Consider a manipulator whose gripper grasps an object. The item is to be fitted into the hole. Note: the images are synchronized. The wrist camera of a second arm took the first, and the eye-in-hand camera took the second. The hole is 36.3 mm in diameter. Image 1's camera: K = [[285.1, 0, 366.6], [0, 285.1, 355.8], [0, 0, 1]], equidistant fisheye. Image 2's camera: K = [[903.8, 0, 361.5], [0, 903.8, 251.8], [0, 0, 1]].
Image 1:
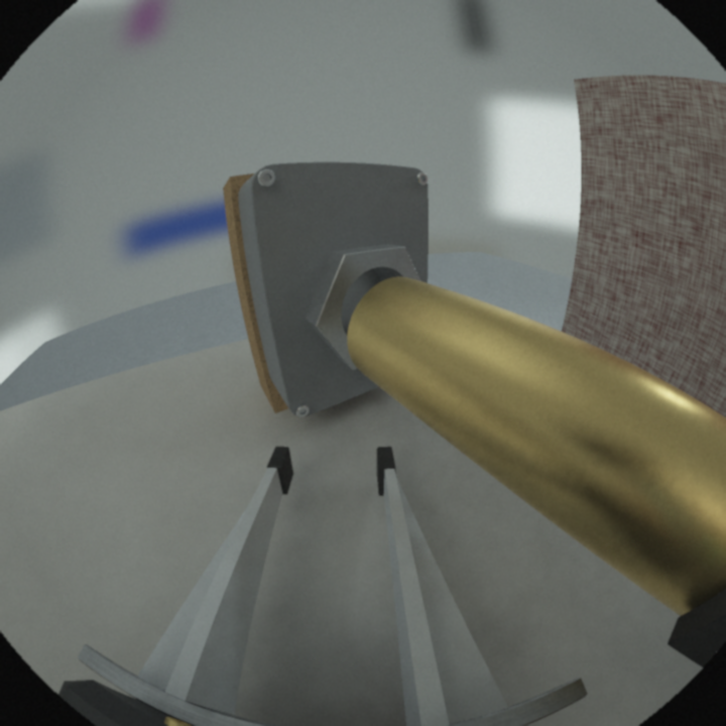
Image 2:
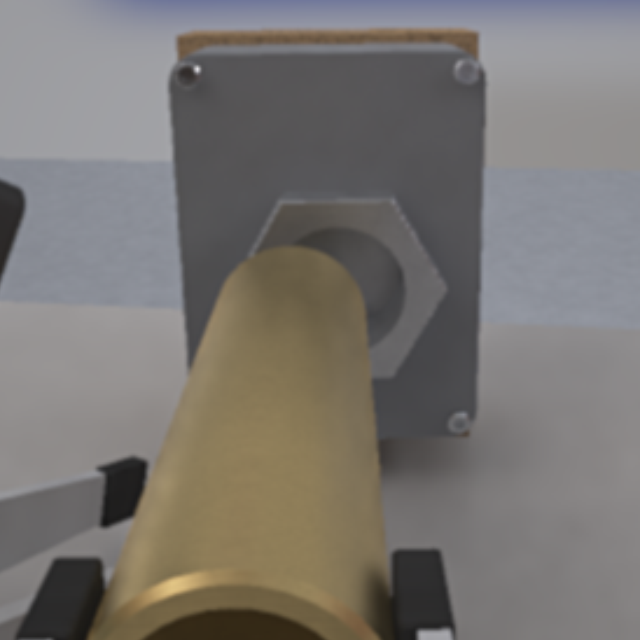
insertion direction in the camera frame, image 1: [-0.54, -0.39, 0.74]
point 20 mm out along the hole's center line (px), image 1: [409, 323]
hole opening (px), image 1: [379, 308]
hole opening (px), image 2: [338, 292]
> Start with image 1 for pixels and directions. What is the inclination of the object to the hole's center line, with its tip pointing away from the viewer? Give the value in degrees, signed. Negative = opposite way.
0
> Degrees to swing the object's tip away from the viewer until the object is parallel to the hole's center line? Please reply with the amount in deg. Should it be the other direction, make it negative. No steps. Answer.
0
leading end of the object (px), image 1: [394, 329]
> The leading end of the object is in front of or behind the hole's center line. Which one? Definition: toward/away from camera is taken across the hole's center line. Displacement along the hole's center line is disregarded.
in front
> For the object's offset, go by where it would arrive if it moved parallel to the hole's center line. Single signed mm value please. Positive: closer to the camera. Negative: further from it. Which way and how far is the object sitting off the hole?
11
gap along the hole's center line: 25 mm
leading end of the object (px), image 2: [291, 317]
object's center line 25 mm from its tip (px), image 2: [285, 358]
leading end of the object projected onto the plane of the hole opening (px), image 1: [355, 309]
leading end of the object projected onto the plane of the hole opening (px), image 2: [295, 285]
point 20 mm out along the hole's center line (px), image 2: [338, 318]
